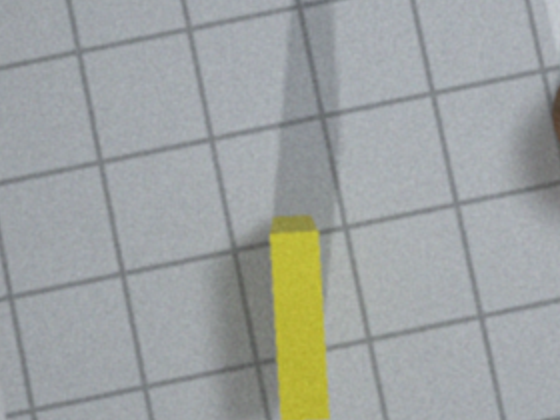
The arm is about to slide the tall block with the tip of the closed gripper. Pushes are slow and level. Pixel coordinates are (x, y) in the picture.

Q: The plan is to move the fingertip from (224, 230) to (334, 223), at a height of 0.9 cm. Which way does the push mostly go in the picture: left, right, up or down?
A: right

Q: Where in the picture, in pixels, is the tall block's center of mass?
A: (297, 305)

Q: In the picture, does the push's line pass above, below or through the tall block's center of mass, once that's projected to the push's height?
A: Above it

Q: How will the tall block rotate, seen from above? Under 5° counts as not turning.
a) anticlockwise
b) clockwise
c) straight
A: b
